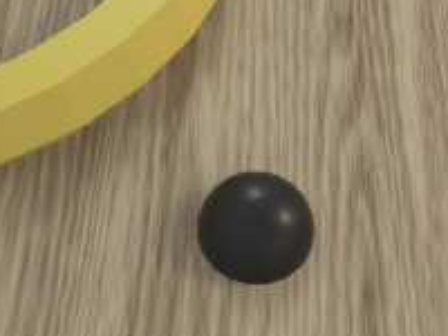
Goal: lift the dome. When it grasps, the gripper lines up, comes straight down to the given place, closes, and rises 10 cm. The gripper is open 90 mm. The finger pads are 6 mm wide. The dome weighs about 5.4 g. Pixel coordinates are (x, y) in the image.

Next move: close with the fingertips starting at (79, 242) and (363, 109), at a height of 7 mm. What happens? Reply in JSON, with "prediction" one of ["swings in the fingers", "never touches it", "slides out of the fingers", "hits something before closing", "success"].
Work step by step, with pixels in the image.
Way in: clear.
The fingers overlap it by 3 mm from their tips.
They meet a corner or a slope.
That's too steep for friction to hold.
Answer: {"prediction": "slides out of the fingers"}
